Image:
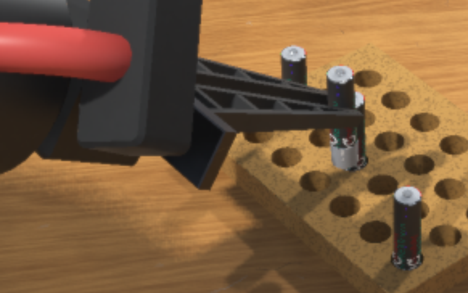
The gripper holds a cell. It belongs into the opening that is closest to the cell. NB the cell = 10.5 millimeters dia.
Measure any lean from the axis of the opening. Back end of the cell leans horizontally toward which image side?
Left
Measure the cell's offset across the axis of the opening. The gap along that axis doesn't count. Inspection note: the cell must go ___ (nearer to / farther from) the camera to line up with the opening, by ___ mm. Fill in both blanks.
Nearer to, 5.5 mm
